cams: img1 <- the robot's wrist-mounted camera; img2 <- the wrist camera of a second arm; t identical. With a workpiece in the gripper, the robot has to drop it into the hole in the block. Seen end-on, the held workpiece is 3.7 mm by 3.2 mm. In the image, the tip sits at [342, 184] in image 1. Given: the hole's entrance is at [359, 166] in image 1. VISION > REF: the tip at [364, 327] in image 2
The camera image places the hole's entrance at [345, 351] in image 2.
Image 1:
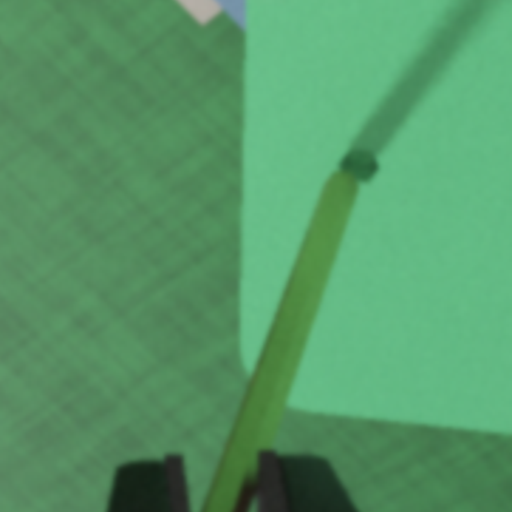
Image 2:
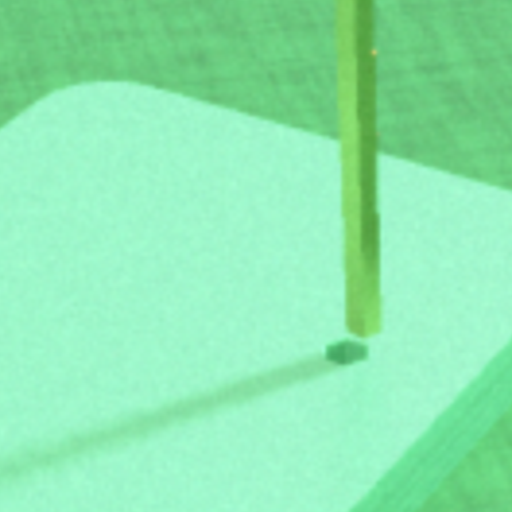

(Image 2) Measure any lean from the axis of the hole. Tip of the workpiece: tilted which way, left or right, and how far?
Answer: 2° to the right
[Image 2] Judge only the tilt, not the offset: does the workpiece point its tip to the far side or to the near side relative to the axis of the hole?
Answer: far side
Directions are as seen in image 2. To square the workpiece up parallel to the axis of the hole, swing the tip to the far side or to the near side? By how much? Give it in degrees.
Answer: near side, 9 degrees
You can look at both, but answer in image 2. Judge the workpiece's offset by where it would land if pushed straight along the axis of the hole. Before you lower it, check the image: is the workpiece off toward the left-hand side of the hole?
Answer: No
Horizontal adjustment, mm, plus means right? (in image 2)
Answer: -2 mm
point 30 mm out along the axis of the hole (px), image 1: [330, 334]
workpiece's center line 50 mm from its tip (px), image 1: [257, 420]
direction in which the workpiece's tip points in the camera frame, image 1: [0.31, -0.38, 0.87]
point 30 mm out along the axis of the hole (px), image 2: [346, 57]
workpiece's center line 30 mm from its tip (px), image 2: [356, 59]
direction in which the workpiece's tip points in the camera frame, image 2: [0.00, 0.76, 0.65]
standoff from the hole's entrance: 3 mm
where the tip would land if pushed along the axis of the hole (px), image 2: [363, 351]
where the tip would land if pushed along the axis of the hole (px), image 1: [344, 171]
